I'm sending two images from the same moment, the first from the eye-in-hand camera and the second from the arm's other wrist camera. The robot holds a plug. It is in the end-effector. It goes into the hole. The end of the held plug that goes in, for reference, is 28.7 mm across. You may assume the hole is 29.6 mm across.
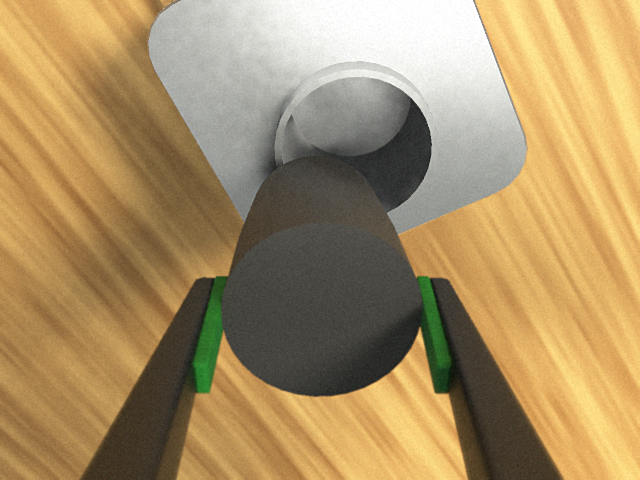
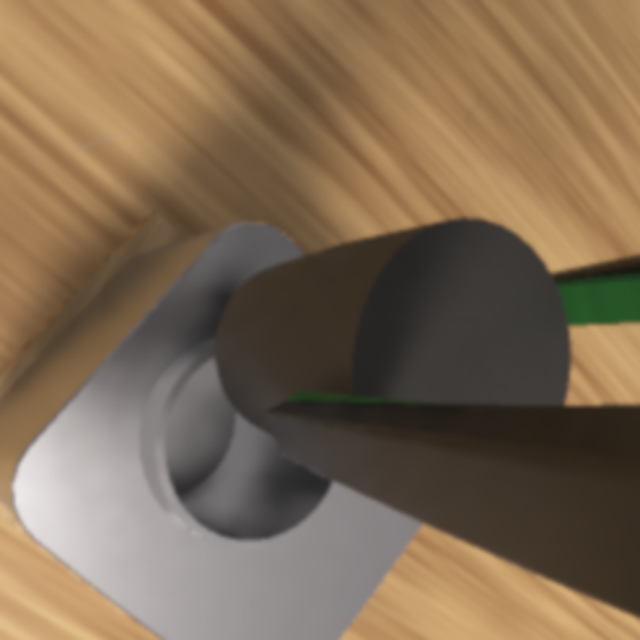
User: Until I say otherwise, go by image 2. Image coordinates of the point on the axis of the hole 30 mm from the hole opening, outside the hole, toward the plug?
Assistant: [382, 472]
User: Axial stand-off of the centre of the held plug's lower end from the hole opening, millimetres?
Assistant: 4.9 mm
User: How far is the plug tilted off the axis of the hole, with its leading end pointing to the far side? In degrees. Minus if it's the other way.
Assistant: 1
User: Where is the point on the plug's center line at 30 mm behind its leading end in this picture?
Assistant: [427, 361]
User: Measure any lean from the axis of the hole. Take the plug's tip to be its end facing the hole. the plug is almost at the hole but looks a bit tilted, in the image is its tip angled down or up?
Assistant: its tip is angled up.
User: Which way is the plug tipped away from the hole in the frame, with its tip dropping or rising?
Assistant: rising
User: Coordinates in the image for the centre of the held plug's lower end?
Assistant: [295, 349]
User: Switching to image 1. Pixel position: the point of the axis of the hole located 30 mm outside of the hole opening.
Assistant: [364, 214]
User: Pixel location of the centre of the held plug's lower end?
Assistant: [315, 216]
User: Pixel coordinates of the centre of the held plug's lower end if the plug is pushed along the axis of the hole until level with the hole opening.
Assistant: [315, 206]
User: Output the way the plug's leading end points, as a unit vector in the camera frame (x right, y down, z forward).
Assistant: [-0.03, -0.42, 0.91]
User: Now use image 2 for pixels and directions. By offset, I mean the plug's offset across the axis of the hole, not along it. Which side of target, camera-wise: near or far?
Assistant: Far.
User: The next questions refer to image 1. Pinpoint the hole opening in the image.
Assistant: [356, 151]
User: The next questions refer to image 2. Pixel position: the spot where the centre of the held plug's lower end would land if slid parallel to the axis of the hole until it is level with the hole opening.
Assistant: [278, 349]
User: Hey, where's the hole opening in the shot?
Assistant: [259, 443]
